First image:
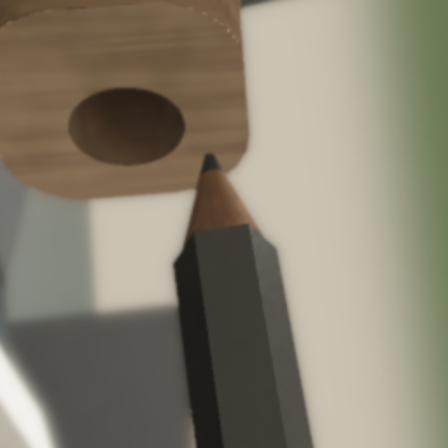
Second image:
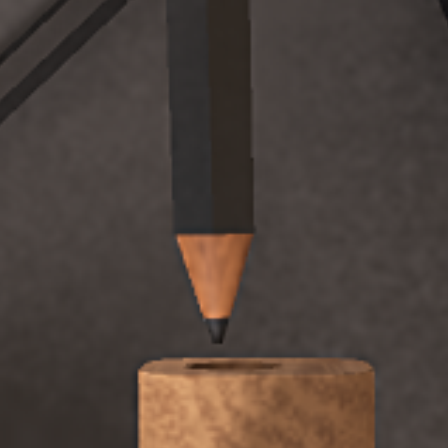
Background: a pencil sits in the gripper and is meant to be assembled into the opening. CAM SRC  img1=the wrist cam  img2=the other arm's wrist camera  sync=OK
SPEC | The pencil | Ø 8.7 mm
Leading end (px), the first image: (209, 156)
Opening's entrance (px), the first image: (127, 127)
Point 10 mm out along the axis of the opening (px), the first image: (127, 219)
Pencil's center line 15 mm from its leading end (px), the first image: (231, 300)
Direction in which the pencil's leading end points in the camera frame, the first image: [-0.16, -0.78, 0.61]
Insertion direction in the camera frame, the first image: [-0.08, -0.77, 0.63]
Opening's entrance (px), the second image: (233, 366)
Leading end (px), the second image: (217, 343)
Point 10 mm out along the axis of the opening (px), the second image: (232, 268)
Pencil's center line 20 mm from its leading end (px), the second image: (212, 132)
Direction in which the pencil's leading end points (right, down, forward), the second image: [0.03, 0.99, 0.16]
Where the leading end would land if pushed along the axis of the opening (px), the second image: (217, 372)
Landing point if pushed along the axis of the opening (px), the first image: (208, 132)
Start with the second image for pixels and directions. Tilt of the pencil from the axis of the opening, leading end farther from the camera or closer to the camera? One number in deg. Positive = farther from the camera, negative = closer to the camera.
4
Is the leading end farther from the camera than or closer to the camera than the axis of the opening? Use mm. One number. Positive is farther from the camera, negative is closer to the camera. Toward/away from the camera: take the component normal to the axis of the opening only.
-7
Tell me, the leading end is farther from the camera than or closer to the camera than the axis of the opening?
Closer
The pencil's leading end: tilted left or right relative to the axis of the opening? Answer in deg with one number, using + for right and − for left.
1
